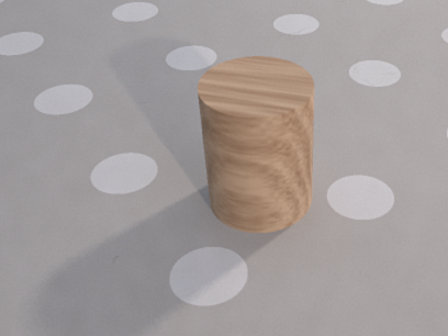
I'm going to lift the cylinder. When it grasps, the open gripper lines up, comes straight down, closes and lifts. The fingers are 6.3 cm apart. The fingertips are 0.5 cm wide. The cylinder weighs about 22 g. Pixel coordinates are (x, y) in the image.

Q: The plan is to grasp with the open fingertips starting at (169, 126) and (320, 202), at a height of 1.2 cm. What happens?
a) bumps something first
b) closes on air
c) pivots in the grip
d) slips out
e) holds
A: e
